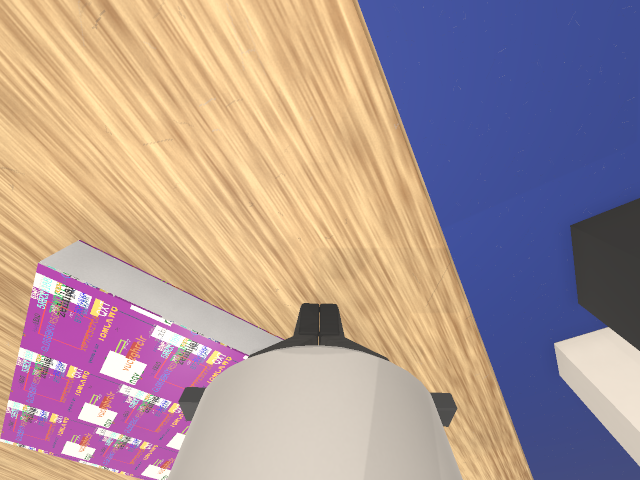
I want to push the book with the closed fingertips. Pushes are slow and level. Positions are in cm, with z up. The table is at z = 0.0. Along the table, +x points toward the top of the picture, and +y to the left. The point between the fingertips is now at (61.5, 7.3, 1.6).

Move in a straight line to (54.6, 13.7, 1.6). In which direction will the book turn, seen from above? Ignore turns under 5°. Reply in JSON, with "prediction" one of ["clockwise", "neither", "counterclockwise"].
{"prediction": "clockwise"}
